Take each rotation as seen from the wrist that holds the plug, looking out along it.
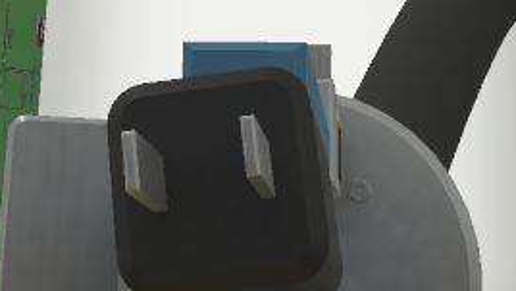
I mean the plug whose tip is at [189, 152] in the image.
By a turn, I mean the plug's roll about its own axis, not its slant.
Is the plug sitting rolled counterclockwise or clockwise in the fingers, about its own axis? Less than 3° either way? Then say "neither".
Clockwise
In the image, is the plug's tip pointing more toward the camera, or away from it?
Toward
